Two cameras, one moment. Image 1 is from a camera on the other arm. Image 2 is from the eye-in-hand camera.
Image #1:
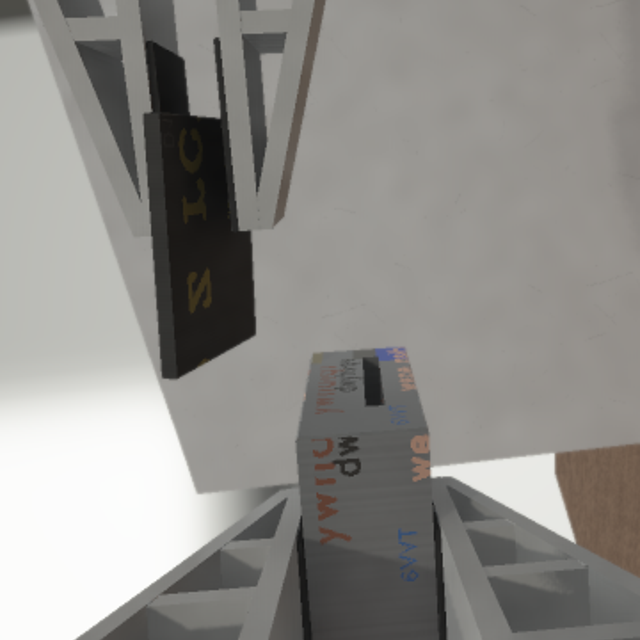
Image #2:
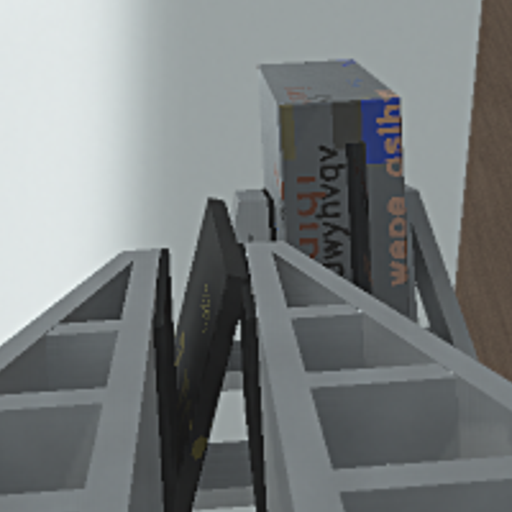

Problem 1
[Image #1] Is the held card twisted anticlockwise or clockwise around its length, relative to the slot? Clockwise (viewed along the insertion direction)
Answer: Clockwise
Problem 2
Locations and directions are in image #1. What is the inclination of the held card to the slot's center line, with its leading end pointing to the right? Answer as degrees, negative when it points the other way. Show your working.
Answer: Leading end at (214, 355)
30 mm back along its center line: (201, 132)
If it were straight, that would be at (191, 132)
The difference has a component of 9.9 px to the right
At about 7.88 px/mm, that's 9.9 / 7.88 = 1.3 mm
Its back end leans asin(1.3 / 30) = 2° that way, so its leading end points to the left
Final answer: -2
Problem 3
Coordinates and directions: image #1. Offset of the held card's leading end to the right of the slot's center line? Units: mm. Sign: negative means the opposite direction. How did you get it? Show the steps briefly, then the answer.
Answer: Leading end at (214, 355), slot at (372, 378)
Gap along the axis ≈ 6.2 mm
Pushed straight in, it lands at (218, 397)
Its miss has a component of 154.9 px to the left
Scale that way ≈ 7.09 px/mm
Offset = 154.9 / 7.09 = 21.8 mm
Final answer: -21.8
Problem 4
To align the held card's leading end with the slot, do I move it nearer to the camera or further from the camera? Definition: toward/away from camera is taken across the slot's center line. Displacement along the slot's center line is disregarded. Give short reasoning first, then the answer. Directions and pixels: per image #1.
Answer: Image #1: leading end at (214, 355), slot at (372, 378)
Image #2: leading end at (193, 293), slot at (359, 237)
Let g be the gap along the axis, d the offset away from image #1's camera, and s the offset to the right in image #1
s ≈ -21.9 mm
In image #1 it looks 4.7 mm out along the axis: 0.96 g + 0.29 d + 0.03 s = 4.7
In image #2 it looks -3.8 mm out along the axis: 0.3 g - 0.89 d + 0.33 s = -3.8
Solving: g = 6.1 mm, d = -1.8 mm
Final answer: Further
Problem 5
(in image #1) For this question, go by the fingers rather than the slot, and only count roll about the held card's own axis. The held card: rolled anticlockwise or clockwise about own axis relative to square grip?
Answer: Clockwise
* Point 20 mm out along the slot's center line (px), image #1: (363, 242)
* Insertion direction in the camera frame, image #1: [0.05, 0.98, 0.20]
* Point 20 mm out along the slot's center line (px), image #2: (387, 286)
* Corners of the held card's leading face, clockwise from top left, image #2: (208, 196), (224, 200), (178, 389), (161, 386)
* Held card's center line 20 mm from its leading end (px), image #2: (201, 353)
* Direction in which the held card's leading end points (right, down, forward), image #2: [-0.10, -0.05, 0.99]
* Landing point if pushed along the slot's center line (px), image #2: (193, 277)
